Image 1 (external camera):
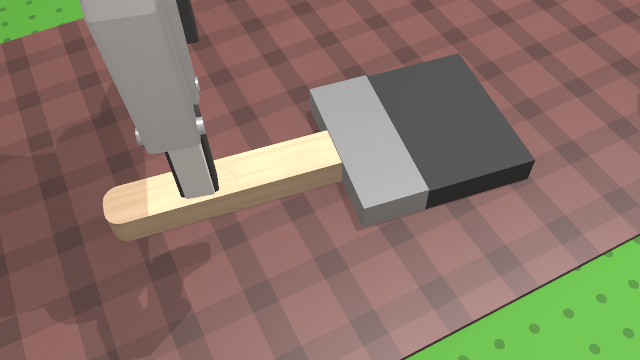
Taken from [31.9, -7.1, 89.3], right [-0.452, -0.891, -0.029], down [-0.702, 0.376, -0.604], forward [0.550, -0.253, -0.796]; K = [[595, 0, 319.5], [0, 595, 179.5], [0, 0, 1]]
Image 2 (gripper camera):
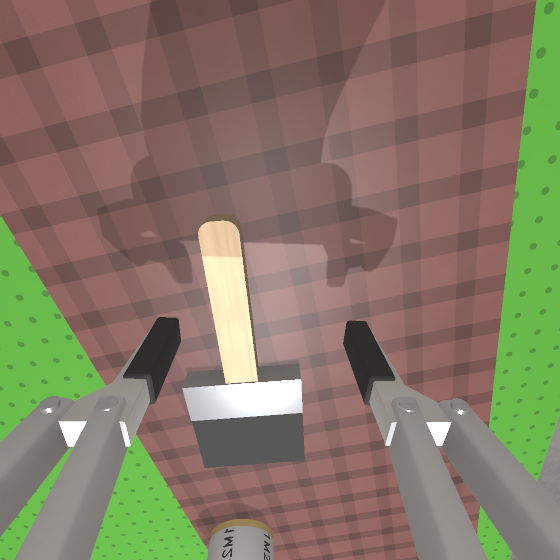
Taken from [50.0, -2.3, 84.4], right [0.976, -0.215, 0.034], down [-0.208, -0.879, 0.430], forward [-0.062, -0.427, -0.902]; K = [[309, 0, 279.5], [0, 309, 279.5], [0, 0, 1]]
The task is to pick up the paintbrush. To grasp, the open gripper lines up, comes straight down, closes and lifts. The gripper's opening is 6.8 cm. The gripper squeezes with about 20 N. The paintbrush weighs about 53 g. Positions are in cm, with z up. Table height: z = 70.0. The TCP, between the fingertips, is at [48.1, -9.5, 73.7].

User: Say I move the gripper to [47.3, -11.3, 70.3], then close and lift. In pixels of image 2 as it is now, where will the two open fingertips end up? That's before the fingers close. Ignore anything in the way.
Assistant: [194, 324] and [321, 326]

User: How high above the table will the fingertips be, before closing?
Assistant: 0.3 cm

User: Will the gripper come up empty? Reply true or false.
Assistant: false
